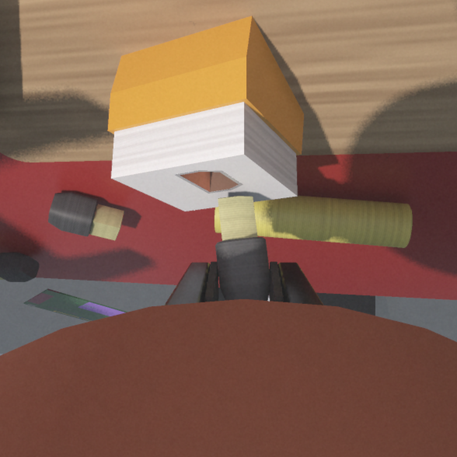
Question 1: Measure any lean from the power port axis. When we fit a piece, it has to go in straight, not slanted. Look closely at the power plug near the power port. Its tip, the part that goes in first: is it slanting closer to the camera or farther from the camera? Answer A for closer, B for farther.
A

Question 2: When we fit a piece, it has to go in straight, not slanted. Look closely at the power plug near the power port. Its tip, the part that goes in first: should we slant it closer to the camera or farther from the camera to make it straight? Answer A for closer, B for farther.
B

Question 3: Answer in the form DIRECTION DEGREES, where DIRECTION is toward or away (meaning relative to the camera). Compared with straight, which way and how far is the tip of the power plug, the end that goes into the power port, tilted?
toward 3.4

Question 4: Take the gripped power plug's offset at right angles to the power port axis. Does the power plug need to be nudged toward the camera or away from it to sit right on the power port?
Toward it

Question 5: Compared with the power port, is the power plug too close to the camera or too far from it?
Too far

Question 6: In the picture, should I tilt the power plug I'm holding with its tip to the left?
No

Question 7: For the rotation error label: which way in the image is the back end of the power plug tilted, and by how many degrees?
Right, 6.8°

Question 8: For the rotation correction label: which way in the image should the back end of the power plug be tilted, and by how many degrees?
Left, 6.8°

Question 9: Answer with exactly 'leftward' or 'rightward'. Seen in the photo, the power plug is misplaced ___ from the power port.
rightward

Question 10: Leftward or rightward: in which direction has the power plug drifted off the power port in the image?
Rightward

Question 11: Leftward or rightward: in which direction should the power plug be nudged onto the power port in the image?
Leftward
